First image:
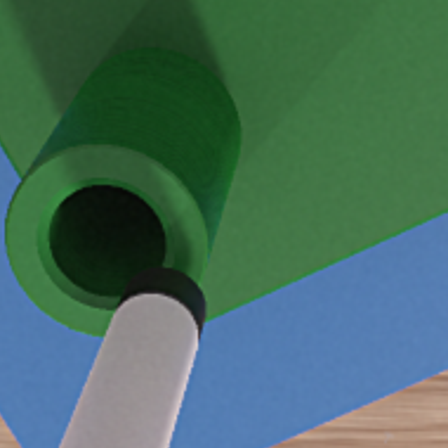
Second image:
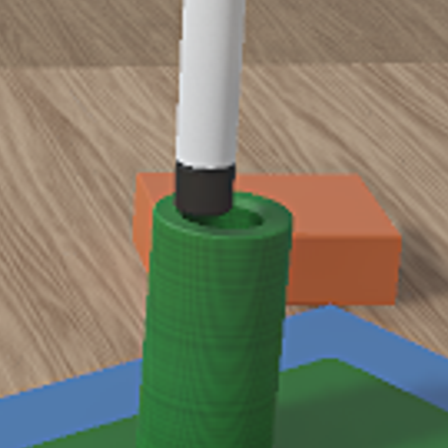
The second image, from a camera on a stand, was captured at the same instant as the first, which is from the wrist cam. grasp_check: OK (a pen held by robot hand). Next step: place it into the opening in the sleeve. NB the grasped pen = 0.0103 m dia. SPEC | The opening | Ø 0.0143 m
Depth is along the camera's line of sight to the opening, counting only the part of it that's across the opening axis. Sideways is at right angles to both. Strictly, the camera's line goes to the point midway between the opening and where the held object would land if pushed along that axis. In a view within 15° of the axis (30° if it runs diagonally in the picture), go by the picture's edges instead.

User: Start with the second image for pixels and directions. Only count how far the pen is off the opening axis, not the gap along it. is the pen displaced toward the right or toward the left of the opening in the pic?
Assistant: toward the left
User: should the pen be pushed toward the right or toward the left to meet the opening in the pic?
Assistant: toward the right
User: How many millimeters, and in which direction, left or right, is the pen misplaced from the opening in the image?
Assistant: 3.6 mm, left
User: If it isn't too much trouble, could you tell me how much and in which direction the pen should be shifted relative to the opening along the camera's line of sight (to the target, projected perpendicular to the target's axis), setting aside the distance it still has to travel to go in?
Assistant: 8.8 mm away from the camera
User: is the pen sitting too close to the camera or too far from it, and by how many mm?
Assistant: too close to the camera, 8.8 mm
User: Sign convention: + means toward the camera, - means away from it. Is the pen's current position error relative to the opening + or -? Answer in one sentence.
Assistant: The error is +.
